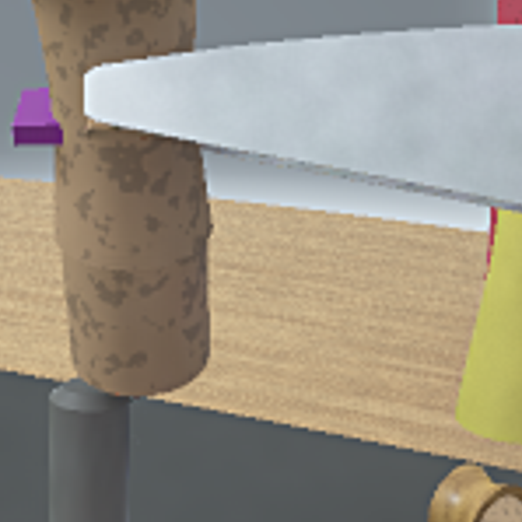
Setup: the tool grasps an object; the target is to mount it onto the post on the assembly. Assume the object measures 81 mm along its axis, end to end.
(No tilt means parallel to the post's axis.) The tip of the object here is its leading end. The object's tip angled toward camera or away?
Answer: away
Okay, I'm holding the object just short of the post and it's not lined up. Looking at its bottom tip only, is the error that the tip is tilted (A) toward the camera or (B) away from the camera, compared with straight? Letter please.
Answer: B
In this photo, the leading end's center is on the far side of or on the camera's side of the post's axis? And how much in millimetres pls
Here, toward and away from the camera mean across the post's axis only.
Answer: Camera's side, 0.9 mm
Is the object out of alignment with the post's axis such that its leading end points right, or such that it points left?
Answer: Right
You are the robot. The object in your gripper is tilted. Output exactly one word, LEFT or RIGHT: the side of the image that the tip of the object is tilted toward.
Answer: RIGHT
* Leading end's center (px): [140, 354]
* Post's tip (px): [90, 385]
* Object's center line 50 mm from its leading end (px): [117, 31]
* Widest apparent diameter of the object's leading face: 138 px
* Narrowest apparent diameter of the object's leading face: 83 px
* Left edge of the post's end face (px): [61, 385]
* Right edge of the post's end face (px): [118, 385]
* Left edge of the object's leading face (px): [71, 357]
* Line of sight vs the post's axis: 71°
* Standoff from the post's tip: 5.1 mm
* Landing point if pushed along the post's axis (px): [139, 388]
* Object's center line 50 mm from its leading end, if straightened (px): [138, 3]
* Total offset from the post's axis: 7.4 mm
